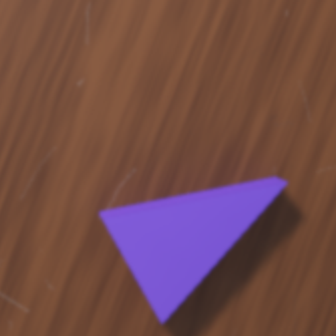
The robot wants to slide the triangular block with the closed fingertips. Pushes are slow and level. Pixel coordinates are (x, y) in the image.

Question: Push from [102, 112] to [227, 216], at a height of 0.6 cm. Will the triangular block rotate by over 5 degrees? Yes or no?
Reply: Yes
